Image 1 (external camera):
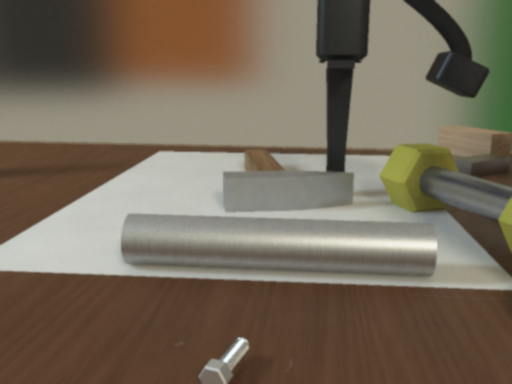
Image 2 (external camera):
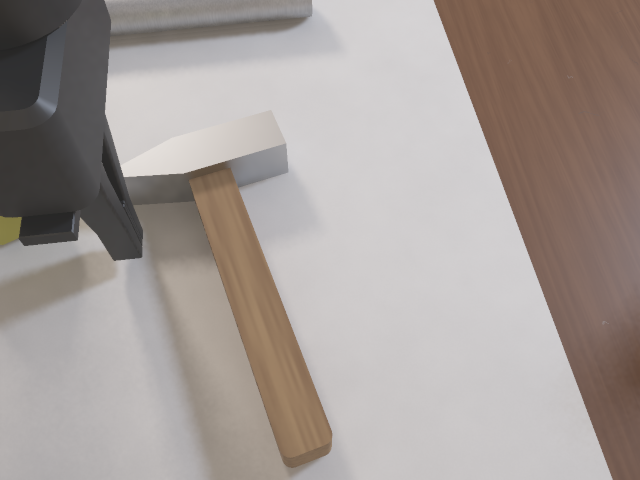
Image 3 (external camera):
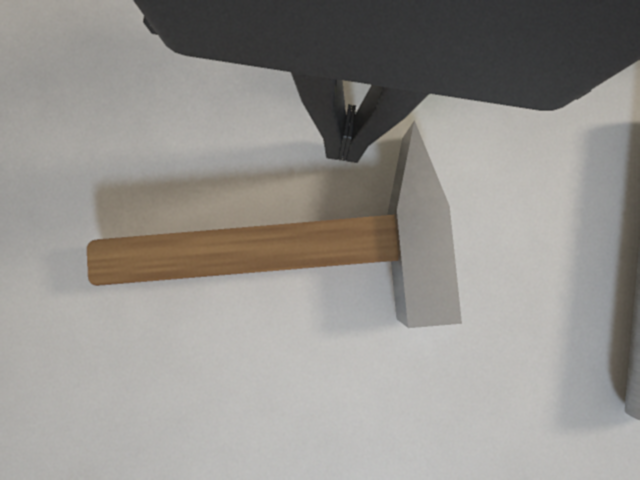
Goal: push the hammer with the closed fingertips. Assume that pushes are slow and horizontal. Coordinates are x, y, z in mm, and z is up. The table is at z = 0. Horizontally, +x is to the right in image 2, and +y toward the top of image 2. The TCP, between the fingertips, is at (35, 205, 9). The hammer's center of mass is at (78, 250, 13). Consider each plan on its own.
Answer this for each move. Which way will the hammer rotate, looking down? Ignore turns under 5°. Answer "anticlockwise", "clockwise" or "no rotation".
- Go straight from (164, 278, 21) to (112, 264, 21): no rotation
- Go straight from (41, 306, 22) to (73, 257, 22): no rotation
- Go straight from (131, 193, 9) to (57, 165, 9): clockwise
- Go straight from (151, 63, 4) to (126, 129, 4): no rotation
